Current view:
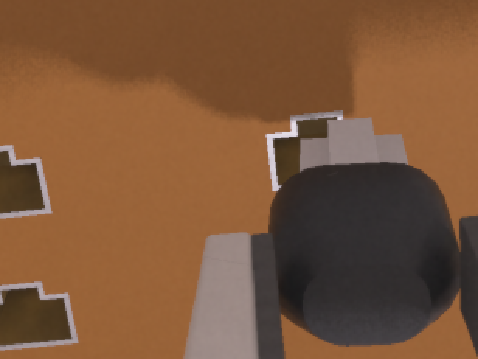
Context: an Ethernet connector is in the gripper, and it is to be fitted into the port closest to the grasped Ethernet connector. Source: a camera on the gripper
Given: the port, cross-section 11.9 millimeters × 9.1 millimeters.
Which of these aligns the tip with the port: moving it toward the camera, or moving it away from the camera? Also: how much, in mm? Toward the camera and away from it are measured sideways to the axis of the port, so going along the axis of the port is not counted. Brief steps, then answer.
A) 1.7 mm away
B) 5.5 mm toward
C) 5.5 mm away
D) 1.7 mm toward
Tip at (351, 162), port at (320, 157)
Gap along the axis ≈ 13.9 mm
Pushed straight in, it lands at (341, 114)
Its miss has a component of 38.7 px toward the camera
Scale that way ≈ 7.01 px/mm
Offset = 38.7 / 7.01 = 5.5 mm
So: C

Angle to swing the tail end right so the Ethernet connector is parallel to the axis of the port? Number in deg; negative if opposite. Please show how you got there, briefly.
Tip at (351, 162)
30 mm back along its center line: (365, 293)
If it were straight, that would be at (384, 308)
The difference has a component of 16.0 px left
At about 11.12 px/mm, that's 16.0 / 11.12 = 1.4 mm
Its tail end leans asin(1.4 / 30) = 3° that way, so its tip points right
So: +3

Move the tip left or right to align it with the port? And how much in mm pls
Left, 3.7 mm

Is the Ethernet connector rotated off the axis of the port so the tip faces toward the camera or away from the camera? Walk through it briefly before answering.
Tip at (351, 162)
30 mm back along its center line: (365, 293)
If it were straight, that would be at (384, 308)
The difference has a component of 17.6 px toward the camera
At about 9.38 px/mm, that's 17.6 / 9.38 = 1.9 mm
Its tail end leans asin(1.9 / 30) = 4° that way, so its tip points away from the camera
So: Away

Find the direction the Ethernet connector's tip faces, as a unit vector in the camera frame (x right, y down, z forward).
[0.08, -0.34, 0.94]

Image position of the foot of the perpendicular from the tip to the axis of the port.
(328, 208)
